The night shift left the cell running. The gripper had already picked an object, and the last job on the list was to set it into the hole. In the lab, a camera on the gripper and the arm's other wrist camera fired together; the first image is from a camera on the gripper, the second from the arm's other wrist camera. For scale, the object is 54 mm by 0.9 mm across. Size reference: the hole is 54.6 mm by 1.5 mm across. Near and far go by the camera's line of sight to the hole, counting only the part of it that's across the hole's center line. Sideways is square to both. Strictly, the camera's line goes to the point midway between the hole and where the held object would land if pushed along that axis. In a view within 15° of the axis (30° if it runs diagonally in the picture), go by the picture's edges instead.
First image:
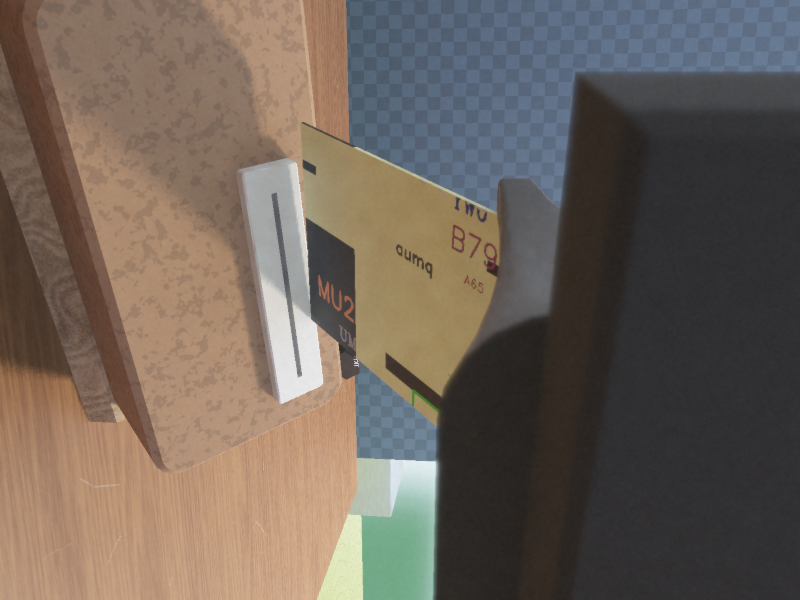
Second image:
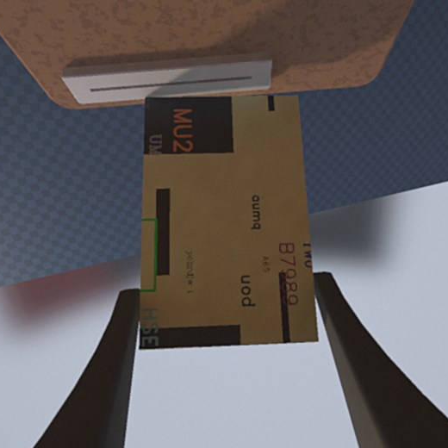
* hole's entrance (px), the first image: (288, 292)
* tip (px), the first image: (307, 228)
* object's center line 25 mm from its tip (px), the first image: (363, 266)
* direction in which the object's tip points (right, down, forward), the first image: [-0.62, -0.42, 0.67]
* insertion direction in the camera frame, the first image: [-0.62, -0.37, 0.70]
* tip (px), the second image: (222, 96)
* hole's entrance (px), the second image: (171, 83)
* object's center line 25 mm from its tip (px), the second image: (224, 161)
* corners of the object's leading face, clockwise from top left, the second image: (149, 96), (294, 95), (293, 96), (149, 98)
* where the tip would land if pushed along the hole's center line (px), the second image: (222, 92)
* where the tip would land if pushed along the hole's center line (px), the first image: (304, 226)
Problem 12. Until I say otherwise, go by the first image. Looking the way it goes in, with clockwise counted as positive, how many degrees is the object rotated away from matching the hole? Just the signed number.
+2
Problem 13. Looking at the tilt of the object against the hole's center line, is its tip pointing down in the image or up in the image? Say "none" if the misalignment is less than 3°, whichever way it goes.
none
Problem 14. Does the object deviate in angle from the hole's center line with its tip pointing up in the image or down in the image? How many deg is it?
2° up
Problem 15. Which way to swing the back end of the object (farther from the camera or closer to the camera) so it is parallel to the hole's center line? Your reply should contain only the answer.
closer
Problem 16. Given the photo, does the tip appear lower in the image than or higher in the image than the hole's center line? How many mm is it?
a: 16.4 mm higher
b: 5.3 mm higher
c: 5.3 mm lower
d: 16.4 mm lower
a
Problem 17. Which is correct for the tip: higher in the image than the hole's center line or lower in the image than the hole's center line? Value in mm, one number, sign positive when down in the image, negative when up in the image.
-16.4
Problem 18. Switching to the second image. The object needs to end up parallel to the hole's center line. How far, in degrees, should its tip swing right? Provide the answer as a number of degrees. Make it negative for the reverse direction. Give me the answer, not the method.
-3
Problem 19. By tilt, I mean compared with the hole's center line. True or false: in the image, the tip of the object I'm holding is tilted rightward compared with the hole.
True
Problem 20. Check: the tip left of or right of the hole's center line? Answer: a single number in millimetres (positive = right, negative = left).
+17.1
